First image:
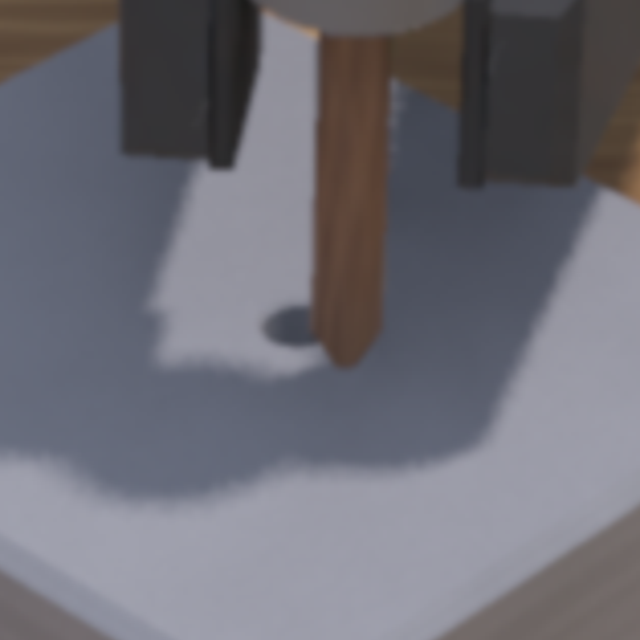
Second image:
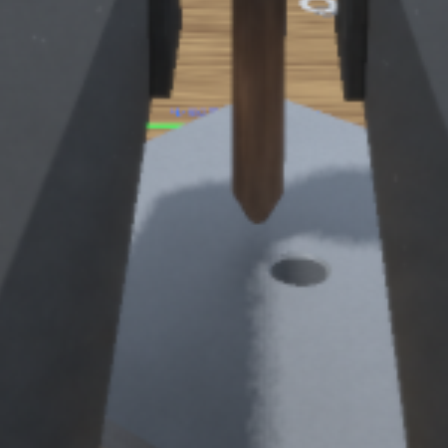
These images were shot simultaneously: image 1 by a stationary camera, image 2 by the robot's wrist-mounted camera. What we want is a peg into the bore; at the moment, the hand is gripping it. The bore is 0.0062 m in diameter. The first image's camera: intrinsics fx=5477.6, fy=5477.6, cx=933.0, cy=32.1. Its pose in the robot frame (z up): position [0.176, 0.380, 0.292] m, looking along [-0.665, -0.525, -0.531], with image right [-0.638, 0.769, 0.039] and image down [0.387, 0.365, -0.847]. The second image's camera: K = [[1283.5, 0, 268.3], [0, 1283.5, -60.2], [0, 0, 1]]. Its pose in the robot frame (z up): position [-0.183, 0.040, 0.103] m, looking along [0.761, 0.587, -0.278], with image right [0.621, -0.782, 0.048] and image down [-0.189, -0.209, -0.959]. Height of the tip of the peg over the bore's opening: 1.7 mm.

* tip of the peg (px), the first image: (345, 361)
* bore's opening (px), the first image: (299, 323)
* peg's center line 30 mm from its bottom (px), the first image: (354, 46)
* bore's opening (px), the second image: (299, 268)
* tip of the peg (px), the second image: (257, 218)
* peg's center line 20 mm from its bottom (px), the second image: (258, 55)
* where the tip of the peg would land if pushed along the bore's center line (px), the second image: (257, 232)
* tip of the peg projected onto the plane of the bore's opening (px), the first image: (345, 379)
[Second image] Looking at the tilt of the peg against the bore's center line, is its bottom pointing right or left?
right
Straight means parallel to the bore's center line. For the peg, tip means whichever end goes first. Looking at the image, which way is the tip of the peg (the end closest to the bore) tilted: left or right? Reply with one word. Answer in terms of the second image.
right
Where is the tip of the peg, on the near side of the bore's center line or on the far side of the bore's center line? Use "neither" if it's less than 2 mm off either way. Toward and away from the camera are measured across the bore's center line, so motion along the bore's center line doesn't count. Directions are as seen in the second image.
far side
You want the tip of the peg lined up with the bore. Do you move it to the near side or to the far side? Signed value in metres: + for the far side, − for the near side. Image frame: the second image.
-0.0074
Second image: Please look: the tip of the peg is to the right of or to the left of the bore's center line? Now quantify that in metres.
left, 0.0049 m
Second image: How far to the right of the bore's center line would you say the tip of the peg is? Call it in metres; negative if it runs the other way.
-0.0049
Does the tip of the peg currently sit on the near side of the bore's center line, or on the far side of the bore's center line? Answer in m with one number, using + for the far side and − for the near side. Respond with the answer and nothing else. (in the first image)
-0.0081
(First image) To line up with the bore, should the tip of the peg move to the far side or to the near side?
far side
